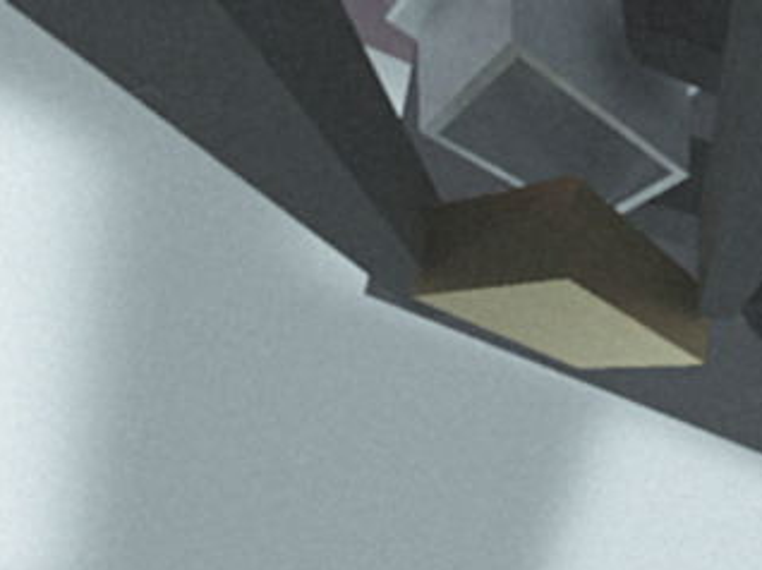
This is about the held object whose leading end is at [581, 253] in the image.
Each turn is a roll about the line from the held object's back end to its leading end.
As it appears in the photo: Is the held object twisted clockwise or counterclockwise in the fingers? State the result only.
Counterclockwise
